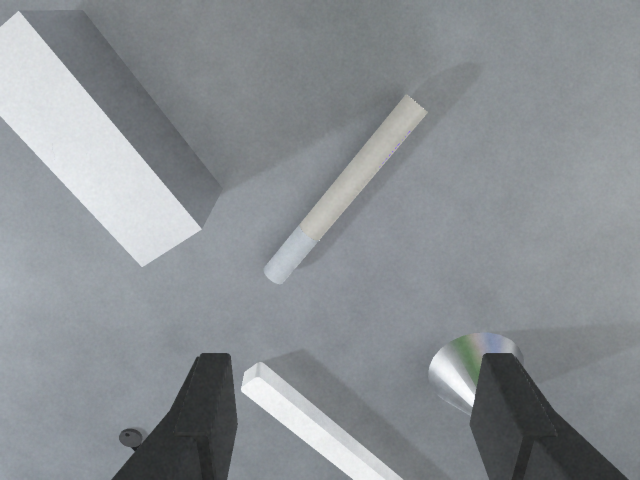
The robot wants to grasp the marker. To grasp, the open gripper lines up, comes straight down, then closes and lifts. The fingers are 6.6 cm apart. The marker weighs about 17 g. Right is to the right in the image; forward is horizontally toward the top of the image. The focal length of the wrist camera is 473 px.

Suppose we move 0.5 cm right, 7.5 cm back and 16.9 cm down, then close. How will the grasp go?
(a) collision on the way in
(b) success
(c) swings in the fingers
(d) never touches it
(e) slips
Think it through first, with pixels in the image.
Open fingertips: (292, 290) and (391, 290)
Their height above the table: 1.1 cm
Way in: a finger hits the marker at (277, 278).
Answer: a

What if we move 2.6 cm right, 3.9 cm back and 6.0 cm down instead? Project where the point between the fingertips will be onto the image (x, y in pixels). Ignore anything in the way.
(403, 356)

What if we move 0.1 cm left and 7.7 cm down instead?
(339, 257)
